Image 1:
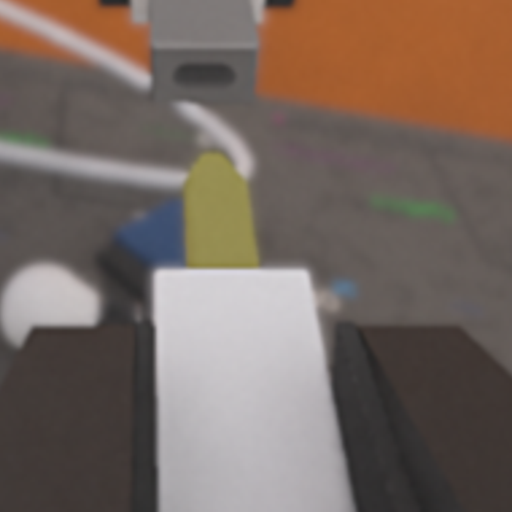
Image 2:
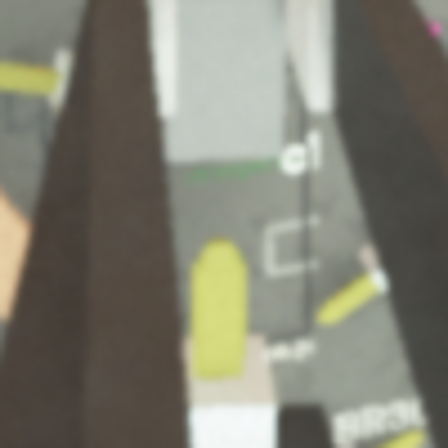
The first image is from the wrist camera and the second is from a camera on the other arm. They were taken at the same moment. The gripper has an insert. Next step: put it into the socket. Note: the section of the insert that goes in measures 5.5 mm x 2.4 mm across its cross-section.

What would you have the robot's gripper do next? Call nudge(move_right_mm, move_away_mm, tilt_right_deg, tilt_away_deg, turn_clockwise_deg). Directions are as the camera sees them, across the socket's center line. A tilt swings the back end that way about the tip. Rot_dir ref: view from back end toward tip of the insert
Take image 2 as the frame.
nudge(-0.1, 0.3, 0, 0, 0)
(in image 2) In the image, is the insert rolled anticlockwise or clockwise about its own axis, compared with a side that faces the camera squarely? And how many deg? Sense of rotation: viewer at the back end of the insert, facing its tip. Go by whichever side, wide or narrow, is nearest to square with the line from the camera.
Hard to tell from this view: somewhere between 25° clockwise and 7° anticlockwise. I'd look again from closer, or from another side.
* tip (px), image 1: [212, 157]
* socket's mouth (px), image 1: [204, 76]
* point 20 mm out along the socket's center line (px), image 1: [218, 229]
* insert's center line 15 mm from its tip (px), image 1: [226, 299]
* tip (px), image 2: [220, 241]
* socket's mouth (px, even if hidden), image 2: [221, 138]
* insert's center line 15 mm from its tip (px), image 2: [218, 358]
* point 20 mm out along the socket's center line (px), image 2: [218, 302]
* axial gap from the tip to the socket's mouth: 12.0 mm
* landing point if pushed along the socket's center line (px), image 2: [221, 140]
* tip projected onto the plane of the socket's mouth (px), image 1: [204, 73]
